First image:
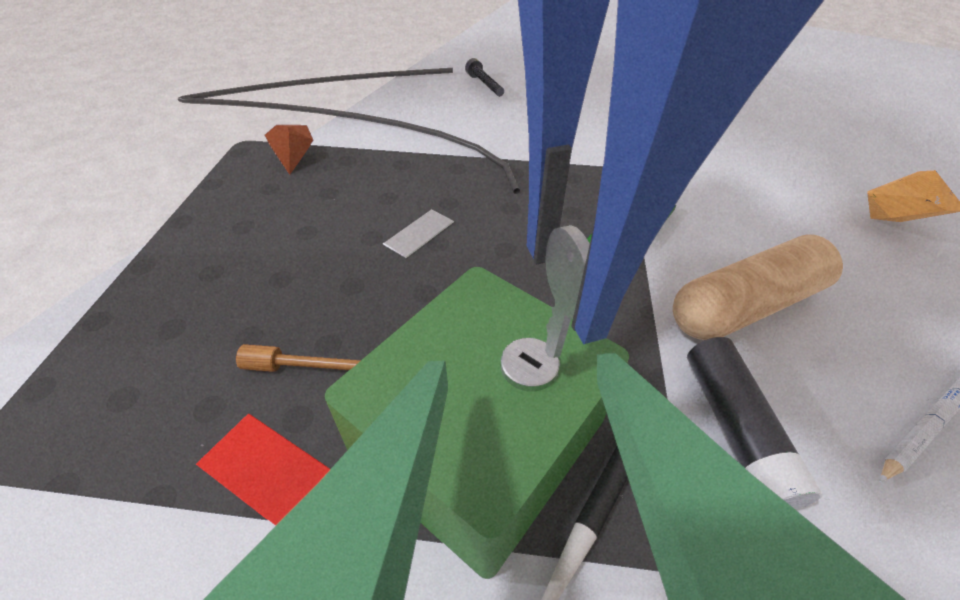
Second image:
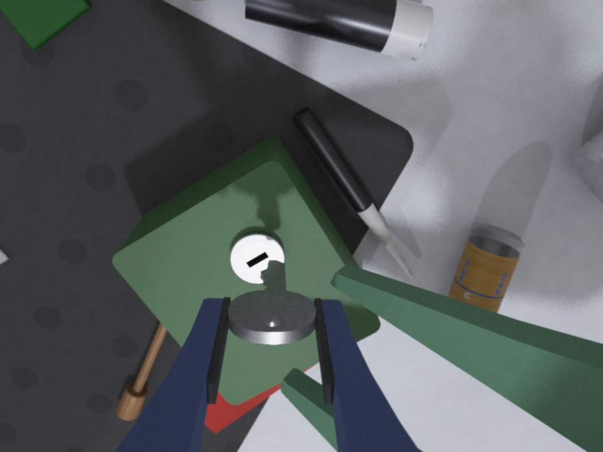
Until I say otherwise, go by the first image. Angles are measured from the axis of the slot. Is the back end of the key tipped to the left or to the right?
right
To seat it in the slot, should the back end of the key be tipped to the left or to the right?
left
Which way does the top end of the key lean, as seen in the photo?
Right
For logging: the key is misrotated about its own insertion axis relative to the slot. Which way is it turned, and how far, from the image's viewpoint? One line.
clockwise 33 degrees
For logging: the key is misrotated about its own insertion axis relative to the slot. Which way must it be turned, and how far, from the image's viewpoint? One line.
counterclockwise 33 degrees
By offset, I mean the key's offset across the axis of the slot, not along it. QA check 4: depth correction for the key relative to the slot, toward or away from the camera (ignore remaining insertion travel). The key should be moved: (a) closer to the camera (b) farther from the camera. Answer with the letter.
b
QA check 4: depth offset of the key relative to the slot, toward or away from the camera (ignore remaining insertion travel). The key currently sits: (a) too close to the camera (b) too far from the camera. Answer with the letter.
a
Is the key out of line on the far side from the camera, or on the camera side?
On the camera side, 3.0 mm.
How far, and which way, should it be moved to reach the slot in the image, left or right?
6.1 mm left
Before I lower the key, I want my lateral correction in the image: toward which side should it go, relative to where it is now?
The left.
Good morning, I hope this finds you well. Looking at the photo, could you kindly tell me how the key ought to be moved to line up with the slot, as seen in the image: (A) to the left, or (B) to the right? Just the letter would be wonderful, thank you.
A
